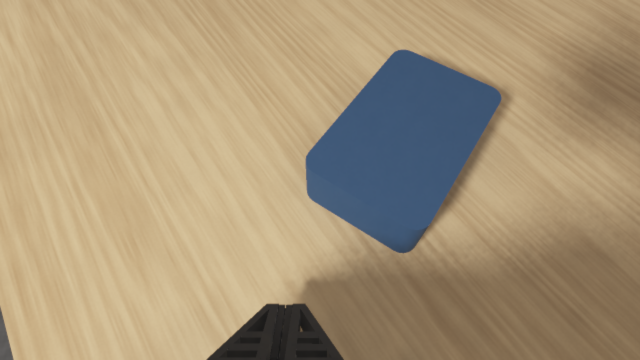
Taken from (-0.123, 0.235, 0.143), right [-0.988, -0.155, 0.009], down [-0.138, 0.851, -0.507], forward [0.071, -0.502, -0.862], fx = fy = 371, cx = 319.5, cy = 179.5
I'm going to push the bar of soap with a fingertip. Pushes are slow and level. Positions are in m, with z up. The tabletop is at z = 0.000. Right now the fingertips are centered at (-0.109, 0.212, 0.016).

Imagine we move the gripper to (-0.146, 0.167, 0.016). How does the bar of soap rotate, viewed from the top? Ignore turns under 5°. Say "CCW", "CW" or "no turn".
CCW

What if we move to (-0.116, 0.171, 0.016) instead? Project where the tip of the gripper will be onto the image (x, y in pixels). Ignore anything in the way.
(325, 202)

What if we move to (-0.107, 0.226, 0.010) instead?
(272, 357)

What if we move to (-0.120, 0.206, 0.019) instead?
(320, 295)

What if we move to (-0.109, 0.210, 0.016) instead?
(287, 302)

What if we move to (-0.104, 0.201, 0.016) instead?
(276, 274)

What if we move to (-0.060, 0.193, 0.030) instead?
(149, 218)
